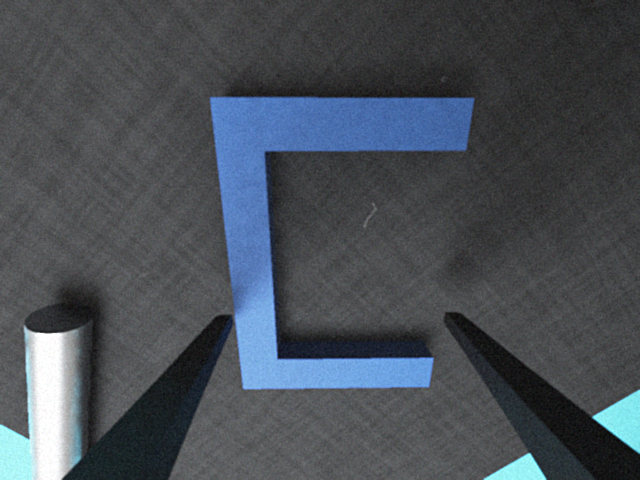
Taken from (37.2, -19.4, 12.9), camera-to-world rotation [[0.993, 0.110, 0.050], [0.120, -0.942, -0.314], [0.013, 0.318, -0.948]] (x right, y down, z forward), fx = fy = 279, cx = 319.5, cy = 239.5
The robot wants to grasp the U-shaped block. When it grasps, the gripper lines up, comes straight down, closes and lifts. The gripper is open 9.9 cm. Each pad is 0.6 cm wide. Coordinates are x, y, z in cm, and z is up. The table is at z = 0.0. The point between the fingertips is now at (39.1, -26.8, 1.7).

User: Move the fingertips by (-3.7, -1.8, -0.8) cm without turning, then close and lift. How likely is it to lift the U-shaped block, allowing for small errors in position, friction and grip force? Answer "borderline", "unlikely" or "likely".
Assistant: likely

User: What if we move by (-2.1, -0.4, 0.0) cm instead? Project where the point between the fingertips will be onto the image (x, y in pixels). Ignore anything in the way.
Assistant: (293, 320)

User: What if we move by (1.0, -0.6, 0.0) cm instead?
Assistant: (357, 329)
